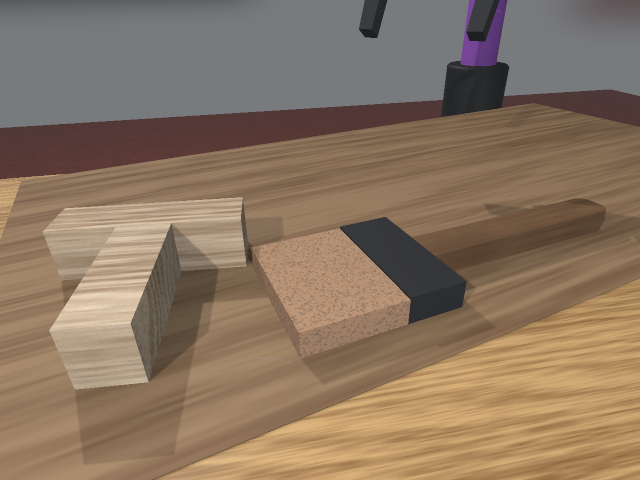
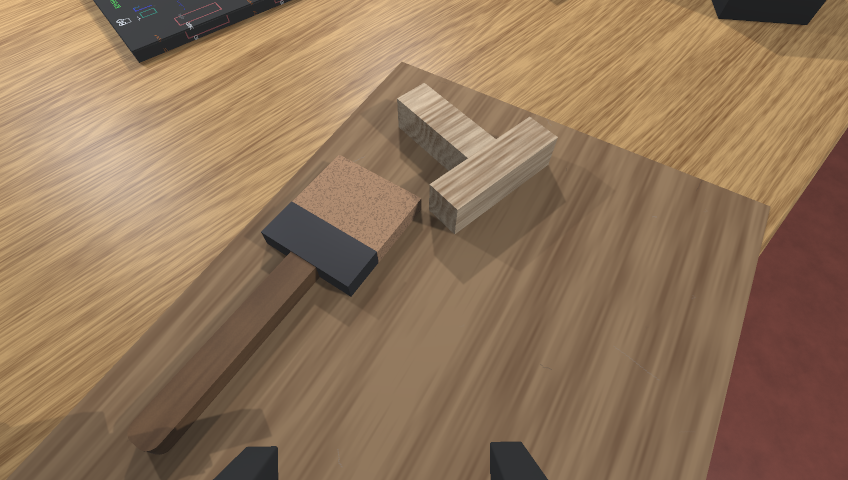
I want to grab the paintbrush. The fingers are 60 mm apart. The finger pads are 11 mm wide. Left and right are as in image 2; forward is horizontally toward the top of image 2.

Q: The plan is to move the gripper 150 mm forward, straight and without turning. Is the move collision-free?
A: Yes

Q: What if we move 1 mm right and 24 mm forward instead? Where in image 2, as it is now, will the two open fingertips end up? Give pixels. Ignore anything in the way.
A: (295, 379) and (488, 376)
